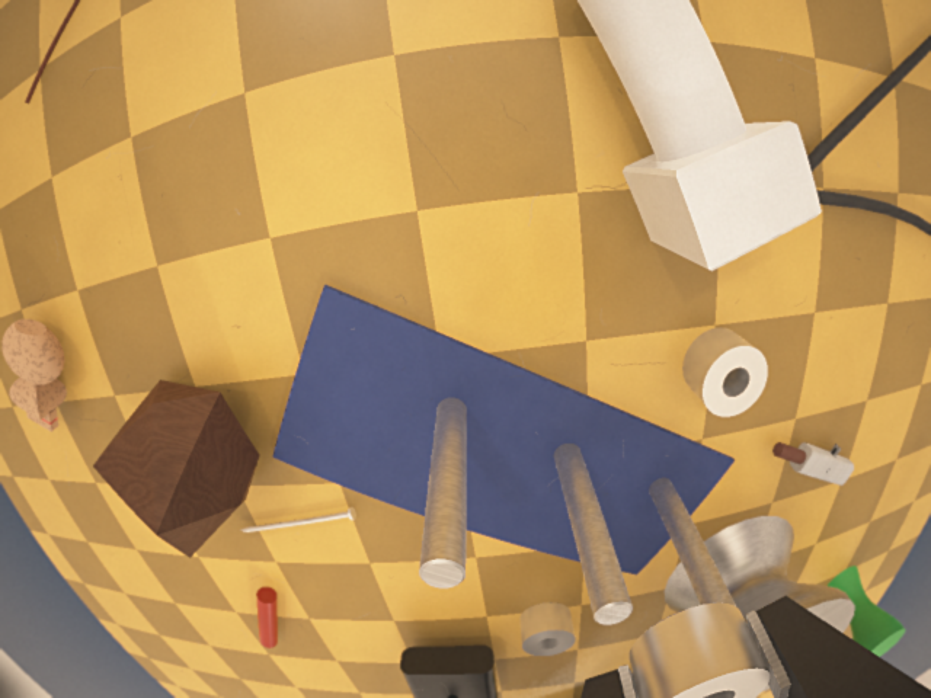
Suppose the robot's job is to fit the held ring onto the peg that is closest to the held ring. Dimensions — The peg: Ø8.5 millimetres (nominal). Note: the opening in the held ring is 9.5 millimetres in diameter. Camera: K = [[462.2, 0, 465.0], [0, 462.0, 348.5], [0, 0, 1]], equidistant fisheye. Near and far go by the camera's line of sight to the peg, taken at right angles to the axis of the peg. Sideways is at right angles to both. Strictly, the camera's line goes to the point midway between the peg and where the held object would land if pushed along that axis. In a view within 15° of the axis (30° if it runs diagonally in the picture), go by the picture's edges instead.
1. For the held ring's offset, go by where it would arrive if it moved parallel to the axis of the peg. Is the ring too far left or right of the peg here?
right

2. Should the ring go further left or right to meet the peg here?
left

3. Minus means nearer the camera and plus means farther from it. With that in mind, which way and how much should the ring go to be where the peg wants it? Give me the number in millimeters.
+4.0 mm

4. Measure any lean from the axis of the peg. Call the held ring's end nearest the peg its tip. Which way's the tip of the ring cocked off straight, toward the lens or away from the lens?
Away
